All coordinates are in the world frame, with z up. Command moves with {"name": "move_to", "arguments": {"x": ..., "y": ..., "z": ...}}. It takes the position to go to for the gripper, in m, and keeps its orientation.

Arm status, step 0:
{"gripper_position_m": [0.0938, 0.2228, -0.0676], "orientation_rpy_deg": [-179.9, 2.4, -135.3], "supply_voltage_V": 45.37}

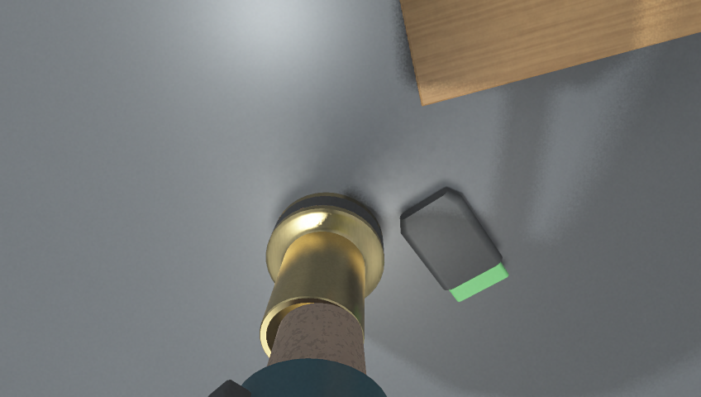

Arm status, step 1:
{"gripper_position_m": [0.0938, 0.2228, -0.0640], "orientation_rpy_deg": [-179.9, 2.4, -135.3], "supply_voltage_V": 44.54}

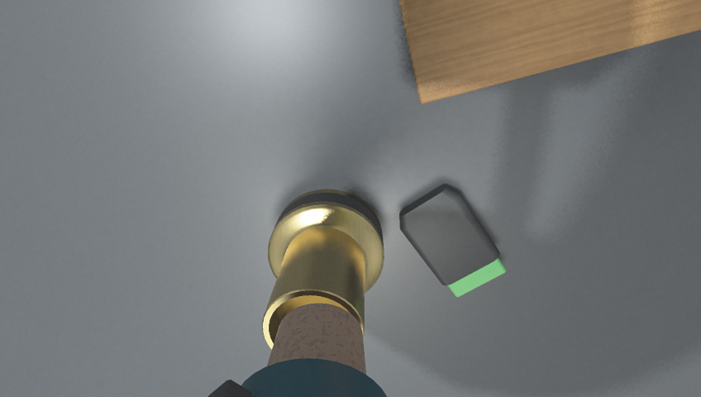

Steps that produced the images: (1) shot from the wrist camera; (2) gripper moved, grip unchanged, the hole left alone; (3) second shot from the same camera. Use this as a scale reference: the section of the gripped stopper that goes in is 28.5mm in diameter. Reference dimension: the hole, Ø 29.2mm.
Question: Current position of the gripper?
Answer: [0.0938, 0.2228, -0.0640]
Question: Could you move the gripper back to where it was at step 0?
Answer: {"name": "move_to", "arguments": {"x": 0.0938, "y": 0.2228, "z": -0.0676}}
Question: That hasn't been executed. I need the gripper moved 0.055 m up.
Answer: {"name": "move_to", "arguments": {"x": 0.0938, "y": 0.2228, "z": -0.0090}}
